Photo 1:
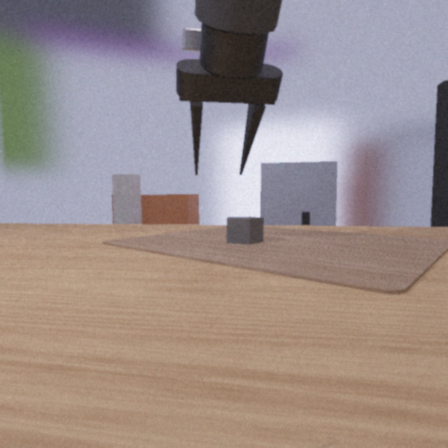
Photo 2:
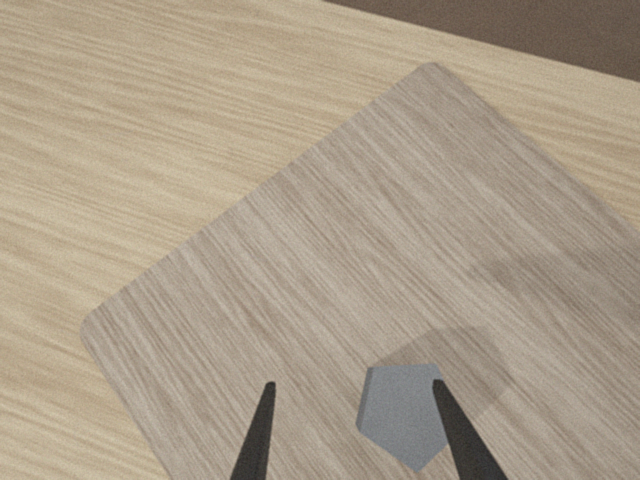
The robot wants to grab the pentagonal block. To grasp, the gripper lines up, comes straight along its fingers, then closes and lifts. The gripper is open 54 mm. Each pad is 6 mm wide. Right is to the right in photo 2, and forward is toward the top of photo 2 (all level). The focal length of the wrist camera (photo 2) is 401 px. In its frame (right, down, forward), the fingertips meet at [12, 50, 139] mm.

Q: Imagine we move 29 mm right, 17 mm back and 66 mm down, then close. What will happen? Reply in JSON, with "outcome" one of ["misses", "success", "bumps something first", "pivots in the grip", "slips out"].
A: {"outcome": "success"}

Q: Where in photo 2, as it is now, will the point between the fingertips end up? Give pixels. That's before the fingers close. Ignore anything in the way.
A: [405, 419]

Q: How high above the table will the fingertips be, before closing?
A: 20 mm

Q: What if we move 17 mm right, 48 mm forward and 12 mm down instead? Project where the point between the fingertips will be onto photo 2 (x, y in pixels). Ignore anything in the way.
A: [389, 260]

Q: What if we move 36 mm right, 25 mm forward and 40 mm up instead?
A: [496, 290]

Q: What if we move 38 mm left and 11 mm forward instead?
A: [247, 351]

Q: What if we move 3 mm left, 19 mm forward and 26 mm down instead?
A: [342, 334]

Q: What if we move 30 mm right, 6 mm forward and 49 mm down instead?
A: [410, 368]

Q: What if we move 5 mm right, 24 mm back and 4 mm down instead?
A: [370, 460]

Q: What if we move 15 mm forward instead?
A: [352, 340]

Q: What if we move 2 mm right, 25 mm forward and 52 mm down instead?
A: [350, 328]
